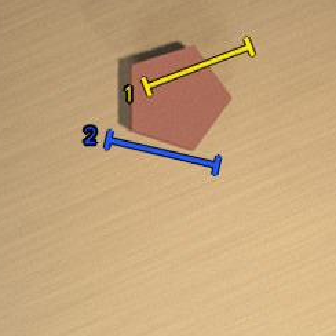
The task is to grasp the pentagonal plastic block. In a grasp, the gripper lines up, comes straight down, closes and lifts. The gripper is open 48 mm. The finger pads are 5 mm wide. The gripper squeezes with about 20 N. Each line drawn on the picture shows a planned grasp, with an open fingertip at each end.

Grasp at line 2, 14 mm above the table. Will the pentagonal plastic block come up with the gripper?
No
